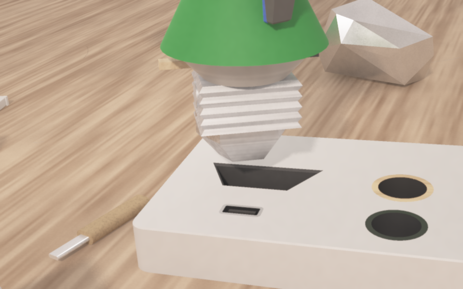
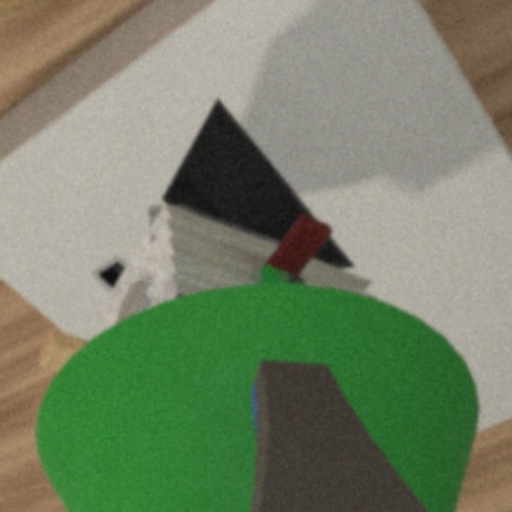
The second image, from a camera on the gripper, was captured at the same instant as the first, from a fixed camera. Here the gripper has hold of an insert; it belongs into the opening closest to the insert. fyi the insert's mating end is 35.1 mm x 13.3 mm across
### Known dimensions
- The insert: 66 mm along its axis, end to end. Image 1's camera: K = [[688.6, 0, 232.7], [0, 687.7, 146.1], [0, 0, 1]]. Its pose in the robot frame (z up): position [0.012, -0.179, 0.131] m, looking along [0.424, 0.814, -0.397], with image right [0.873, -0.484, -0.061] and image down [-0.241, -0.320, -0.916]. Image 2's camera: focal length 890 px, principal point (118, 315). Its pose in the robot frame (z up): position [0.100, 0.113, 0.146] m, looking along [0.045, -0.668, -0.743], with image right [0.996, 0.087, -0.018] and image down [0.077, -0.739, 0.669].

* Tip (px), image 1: (246, 156)
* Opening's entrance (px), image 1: (260, 176)
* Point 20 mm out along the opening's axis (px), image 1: (258, 127)
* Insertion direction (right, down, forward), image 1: [0.06, 0.92, 0.40]
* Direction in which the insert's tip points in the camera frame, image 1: [0.03, 0.92, 0.40]
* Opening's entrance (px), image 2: (246, 216)
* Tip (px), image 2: (223, 240)
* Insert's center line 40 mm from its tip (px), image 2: (252, 425)
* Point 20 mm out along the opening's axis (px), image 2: (257, 289)
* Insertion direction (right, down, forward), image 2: [0.02, -0.67, 0.74]
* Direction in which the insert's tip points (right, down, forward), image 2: [-0.01, -0.68, 0.73]
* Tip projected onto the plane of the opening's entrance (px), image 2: (219, 207)
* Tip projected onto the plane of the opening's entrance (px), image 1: (247, 179)

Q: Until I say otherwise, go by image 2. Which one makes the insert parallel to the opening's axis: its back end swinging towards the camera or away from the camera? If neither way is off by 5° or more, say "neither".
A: neither

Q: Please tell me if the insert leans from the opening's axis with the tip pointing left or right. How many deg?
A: Left, 1°

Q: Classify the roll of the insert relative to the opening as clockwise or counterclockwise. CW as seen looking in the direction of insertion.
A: Counterclockwise

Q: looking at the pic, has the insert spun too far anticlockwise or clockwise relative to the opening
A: anticlockwise

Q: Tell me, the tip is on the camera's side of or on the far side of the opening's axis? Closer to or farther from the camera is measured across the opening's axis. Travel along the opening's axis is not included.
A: Camera's side

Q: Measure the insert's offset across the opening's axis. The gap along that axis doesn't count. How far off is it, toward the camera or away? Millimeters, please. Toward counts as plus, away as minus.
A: +2.6 mm

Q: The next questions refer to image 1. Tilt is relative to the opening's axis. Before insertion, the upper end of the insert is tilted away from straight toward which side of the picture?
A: Right
